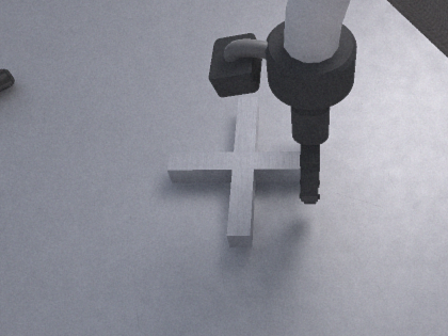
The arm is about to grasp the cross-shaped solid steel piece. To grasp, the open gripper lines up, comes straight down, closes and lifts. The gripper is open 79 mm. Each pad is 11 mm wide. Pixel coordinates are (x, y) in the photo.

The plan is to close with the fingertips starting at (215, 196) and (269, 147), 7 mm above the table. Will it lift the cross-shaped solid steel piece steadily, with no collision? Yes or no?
Yes
